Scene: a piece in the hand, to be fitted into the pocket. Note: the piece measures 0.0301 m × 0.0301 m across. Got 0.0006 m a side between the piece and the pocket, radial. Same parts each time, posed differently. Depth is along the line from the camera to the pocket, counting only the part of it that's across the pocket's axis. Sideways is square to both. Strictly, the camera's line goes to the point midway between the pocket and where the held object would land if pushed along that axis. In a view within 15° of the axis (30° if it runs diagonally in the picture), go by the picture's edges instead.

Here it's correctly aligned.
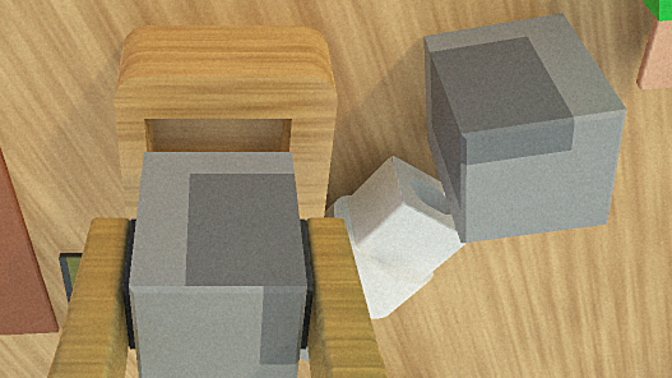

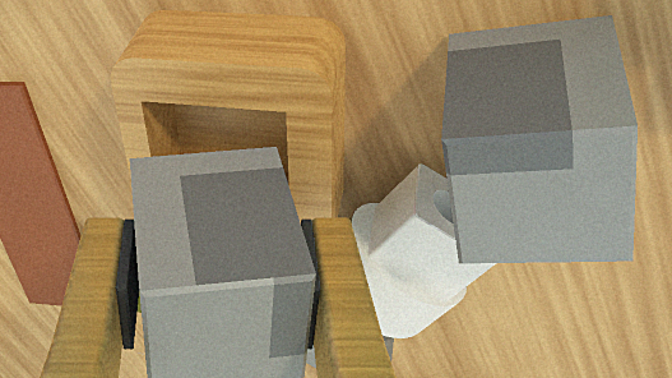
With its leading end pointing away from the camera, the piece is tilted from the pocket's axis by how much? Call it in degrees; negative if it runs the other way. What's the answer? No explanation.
8
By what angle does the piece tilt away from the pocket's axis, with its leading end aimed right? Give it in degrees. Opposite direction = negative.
-21
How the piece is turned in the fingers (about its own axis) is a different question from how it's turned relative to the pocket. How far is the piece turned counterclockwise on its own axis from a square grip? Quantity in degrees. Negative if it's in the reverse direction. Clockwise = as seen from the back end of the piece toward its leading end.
0
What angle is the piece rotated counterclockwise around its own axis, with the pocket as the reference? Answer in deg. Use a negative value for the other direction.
-5
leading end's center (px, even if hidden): [204, 205]
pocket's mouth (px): [218, 165]
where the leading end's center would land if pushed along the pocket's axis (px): [214, 179]
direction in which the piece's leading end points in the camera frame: [-0.13, -0.63, 0.77]
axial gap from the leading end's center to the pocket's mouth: 8.8 mm

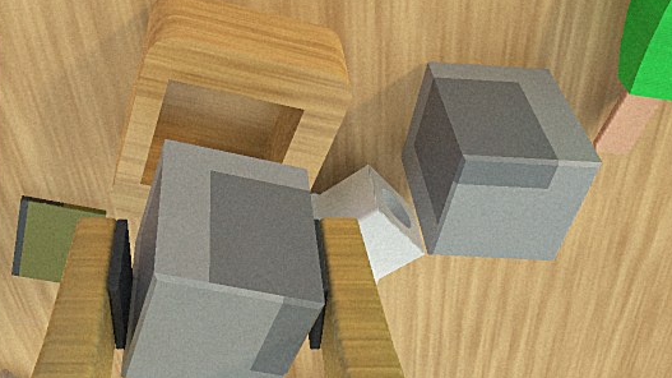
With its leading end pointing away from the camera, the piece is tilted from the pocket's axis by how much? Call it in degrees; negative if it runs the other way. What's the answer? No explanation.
0
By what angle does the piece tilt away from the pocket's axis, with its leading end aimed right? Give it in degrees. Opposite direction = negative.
0
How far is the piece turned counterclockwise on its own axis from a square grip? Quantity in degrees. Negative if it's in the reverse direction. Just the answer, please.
-15
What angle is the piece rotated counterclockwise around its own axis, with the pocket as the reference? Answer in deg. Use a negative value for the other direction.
0
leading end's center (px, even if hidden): [217, 204]
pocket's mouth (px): [219, 148]
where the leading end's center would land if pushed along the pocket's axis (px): [217, 148]
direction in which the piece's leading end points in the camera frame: [0.00, -0.65, 0.76]
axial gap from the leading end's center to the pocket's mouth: 19.2 mm

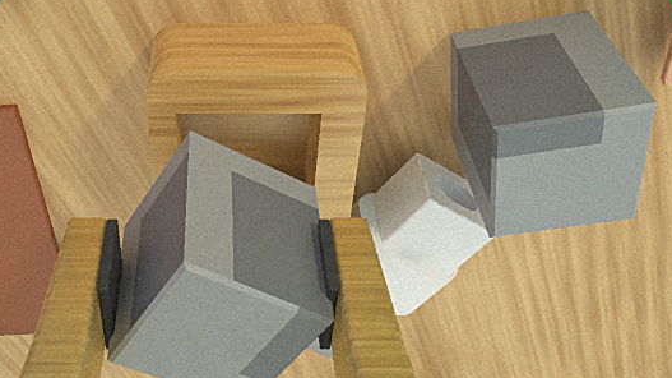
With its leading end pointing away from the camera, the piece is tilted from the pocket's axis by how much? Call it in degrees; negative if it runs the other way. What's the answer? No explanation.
0
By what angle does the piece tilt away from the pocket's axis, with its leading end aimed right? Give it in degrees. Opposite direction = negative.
0
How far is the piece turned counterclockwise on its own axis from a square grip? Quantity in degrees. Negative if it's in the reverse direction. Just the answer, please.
-30
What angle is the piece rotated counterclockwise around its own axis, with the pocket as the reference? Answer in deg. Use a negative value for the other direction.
-30
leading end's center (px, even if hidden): [217, 204]
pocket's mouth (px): [247, 170]
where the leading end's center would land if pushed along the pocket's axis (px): [217, 170]
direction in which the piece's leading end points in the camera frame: [0.00, -0.63, 0.77]
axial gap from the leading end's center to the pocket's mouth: 11.7 mm

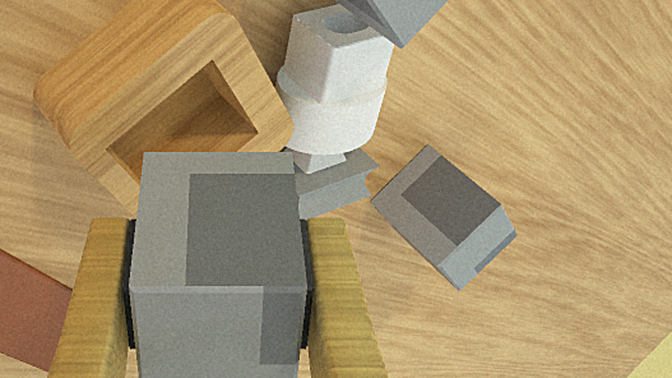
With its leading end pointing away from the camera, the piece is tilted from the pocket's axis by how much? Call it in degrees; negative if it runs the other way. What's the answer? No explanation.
19
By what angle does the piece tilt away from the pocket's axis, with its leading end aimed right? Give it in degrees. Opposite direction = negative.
26
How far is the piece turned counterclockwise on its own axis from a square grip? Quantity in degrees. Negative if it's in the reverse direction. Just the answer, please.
0
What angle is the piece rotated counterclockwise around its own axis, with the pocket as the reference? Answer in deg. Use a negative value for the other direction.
-27
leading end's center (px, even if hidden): [218, 204]
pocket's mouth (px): [187, 140]
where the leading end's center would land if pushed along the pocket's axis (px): [164, 141]
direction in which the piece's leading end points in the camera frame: [0.00, -0.65, 0.76]
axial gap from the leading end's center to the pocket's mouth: 23.8 mm

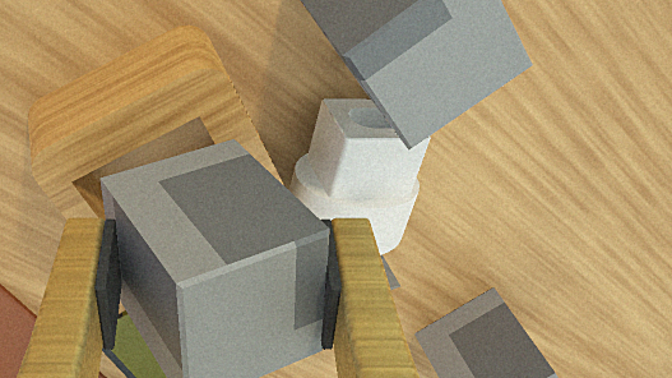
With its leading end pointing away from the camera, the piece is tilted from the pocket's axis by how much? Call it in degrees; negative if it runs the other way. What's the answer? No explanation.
1
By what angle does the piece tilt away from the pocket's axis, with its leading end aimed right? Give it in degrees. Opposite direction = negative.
-15
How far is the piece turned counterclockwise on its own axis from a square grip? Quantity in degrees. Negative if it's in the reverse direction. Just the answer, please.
2
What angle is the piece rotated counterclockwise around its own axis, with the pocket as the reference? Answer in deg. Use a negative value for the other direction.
-24
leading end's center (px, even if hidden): [172, 215]
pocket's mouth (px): [166, 197]
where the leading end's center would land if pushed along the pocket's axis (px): [163, 187]
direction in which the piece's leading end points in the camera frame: [-0.46, -0.47, 0.75]
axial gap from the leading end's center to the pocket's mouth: 10.2 mm

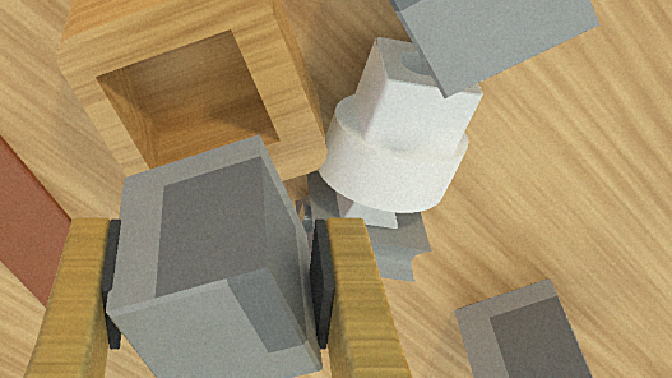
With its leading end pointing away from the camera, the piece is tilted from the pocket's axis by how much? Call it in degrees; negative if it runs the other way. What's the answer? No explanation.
0
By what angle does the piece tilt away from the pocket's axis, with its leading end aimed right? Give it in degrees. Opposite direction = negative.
0
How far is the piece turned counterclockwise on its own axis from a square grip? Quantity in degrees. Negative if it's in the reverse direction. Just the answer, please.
22
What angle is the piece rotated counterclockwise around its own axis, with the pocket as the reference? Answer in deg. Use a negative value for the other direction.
0
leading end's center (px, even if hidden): [218, 204]
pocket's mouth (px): [190, 110]
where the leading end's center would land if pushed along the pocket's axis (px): [218, 154]
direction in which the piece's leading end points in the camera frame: [0.00, -0.64, 0.77]
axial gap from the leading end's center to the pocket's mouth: 17.1 mm

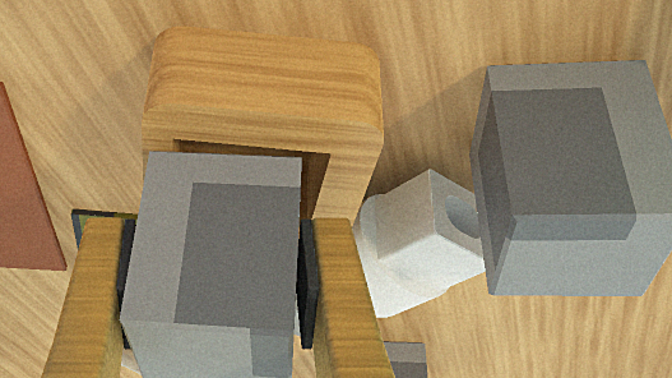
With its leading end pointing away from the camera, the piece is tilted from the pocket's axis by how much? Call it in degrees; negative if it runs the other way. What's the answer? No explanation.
-1
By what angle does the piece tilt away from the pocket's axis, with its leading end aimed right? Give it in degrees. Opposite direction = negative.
1
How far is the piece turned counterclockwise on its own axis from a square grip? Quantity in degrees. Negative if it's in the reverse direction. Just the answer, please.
4
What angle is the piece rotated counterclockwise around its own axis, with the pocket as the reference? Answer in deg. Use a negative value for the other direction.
7
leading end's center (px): [229, 192]
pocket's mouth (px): [245, 190]
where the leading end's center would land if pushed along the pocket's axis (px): [229, 189]
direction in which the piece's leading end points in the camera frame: [0.10, -0.82, 0.56]
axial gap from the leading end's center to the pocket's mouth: 0.8 mm
